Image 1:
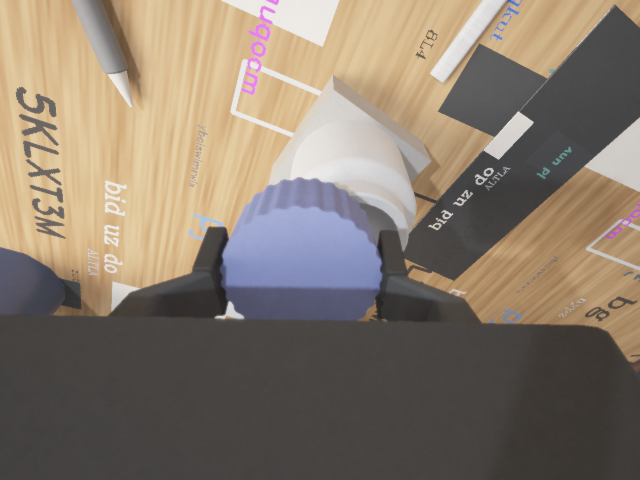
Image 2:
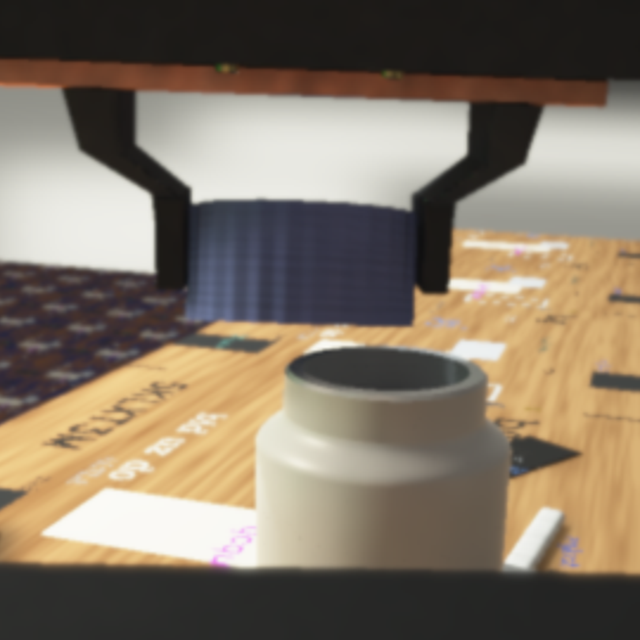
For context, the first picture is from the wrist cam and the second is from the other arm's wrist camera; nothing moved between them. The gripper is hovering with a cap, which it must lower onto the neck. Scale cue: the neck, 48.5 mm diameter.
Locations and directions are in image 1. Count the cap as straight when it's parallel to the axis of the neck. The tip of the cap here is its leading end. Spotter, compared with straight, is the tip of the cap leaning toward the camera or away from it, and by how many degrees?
Away from the camera, 11°
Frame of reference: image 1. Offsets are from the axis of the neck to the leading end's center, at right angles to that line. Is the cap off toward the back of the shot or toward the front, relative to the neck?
Toward the front
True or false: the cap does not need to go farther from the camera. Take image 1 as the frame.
False
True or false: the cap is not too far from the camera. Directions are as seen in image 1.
True
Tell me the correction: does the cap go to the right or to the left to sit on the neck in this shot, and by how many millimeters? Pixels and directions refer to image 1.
To the right, 20.0 millimeters
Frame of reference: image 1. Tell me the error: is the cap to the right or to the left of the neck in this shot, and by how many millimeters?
To the left, 20.0 millimeters
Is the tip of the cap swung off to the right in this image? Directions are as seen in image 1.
No.
